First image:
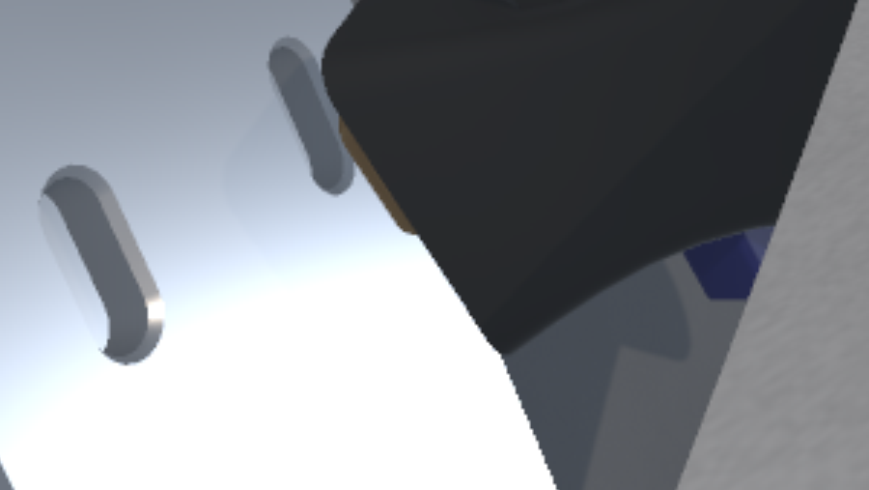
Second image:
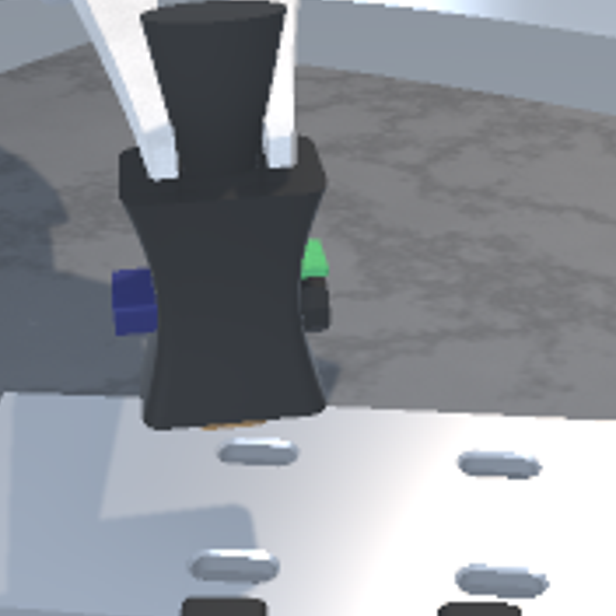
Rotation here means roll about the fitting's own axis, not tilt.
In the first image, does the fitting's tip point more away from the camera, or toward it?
away
